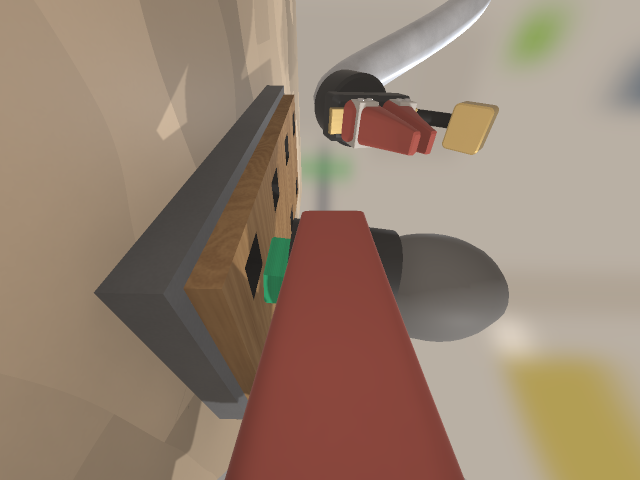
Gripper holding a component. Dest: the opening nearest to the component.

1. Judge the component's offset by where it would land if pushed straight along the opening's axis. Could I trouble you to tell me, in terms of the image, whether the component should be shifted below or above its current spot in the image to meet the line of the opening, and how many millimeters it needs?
Above, 1.1 mm
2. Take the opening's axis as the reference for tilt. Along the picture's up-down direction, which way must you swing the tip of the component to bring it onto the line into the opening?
Downward
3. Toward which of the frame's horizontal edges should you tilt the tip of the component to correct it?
Toward the bottom edge
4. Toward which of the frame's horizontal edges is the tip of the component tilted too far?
Toward the top edge
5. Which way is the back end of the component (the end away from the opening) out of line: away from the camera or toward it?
Away from the camera
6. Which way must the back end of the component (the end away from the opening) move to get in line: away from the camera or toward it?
Toward it
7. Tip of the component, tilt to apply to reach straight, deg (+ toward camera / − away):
-5°
